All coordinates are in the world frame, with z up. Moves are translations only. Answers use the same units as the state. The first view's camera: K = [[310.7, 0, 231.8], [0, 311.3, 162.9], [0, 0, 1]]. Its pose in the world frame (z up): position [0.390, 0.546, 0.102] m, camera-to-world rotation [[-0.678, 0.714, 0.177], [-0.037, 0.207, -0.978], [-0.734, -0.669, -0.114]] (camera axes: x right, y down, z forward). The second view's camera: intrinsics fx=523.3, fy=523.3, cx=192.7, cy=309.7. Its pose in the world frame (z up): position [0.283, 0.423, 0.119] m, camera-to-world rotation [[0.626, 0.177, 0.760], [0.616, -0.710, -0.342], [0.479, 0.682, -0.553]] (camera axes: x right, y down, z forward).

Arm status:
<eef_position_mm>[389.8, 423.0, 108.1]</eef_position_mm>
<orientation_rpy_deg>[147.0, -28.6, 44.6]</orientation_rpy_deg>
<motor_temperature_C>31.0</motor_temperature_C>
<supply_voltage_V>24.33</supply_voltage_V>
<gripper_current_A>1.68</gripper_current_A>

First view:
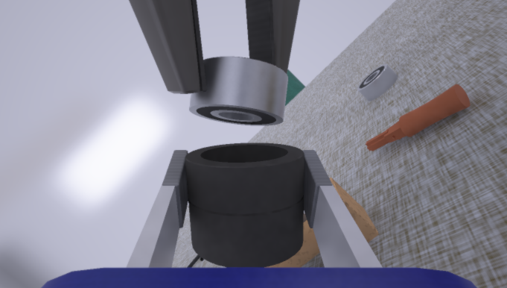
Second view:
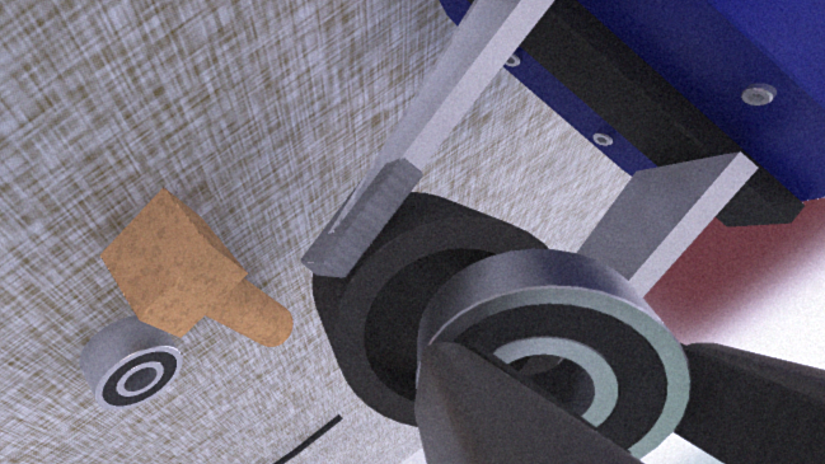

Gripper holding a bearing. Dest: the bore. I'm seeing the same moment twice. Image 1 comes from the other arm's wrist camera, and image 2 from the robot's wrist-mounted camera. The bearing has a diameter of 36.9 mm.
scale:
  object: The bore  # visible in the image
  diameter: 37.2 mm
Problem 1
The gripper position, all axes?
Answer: [389.8, 423.0, 108.1]
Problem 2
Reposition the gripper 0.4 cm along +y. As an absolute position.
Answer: [389.8, 427.0, 108.1]
